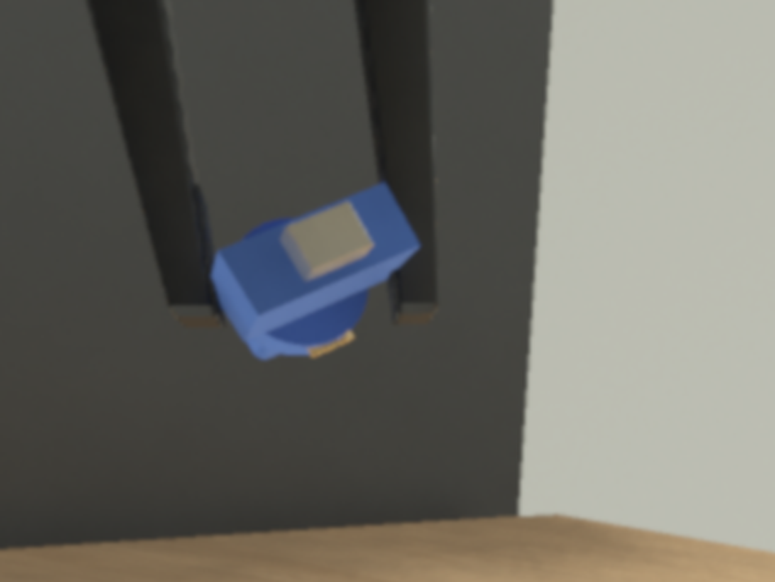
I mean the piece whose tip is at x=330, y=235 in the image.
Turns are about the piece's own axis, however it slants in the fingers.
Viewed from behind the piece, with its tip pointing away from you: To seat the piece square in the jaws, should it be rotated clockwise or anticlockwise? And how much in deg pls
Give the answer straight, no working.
anticlockwise, 24°

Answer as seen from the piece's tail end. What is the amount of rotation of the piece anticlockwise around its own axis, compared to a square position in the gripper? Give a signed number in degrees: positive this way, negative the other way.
-24
